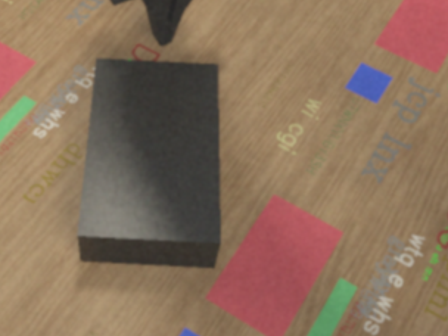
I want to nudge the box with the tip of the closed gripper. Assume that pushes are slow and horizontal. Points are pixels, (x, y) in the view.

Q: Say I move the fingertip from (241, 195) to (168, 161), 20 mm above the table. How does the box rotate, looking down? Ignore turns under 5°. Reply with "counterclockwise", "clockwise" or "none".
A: none
